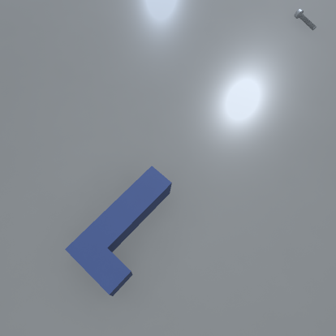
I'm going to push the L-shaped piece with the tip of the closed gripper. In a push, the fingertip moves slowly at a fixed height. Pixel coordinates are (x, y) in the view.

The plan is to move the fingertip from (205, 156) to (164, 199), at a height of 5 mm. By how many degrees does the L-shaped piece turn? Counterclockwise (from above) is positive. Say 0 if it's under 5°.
0
